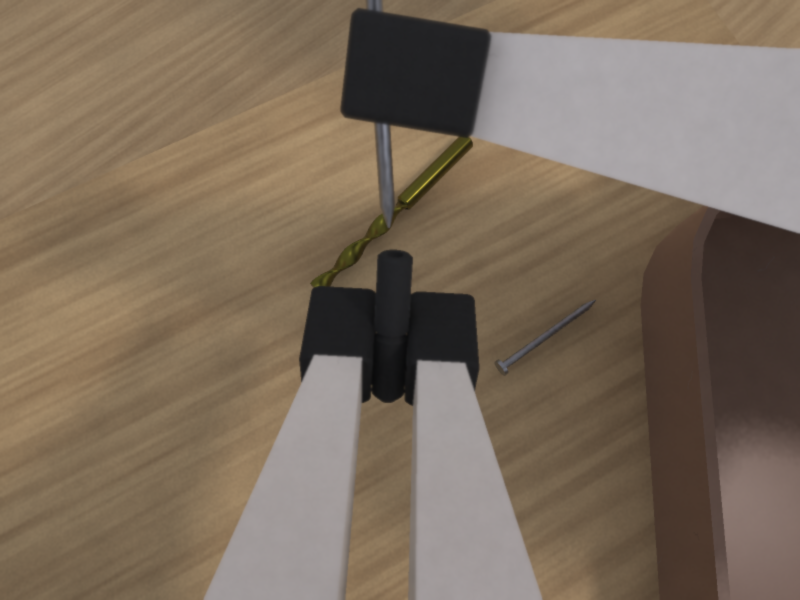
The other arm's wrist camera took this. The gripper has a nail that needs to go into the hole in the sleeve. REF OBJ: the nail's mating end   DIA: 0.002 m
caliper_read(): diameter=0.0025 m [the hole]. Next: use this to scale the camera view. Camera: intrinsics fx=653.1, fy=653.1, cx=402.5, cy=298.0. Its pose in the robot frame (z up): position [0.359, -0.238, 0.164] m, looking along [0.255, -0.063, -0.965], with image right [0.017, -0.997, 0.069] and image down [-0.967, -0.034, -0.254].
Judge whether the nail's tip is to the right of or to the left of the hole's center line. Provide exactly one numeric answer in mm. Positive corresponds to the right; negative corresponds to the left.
-1.1

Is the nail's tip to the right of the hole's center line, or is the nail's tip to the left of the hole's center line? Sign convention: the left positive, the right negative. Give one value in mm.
1.1

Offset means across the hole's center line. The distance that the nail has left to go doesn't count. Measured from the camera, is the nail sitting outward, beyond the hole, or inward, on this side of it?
Inward

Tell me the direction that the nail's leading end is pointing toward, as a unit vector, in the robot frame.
[-0.77, -0.11, -0.62]

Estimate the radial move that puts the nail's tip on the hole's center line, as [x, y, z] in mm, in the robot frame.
[2.6, -1.3, -3.3]

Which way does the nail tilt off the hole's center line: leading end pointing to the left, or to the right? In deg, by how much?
Right, 6 degrees

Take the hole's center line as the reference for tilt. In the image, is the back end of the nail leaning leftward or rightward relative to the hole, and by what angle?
Leftward, 6°

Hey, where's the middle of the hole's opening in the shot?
(395, 254)

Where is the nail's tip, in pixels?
(388, 227)

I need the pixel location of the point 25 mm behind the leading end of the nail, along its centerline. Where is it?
(375, 25)

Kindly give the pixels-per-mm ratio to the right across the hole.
7.0

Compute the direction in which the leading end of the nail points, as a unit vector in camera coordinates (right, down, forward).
[0.05, 0.91, 0.41]

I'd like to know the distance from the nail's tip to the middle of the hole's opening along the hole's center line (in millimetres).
5.2 mm

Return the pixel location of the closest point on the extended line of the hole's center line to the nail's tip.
(397, 219)

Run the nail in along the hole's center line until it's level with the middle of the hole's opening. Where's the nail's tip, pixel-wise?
(387, 264)
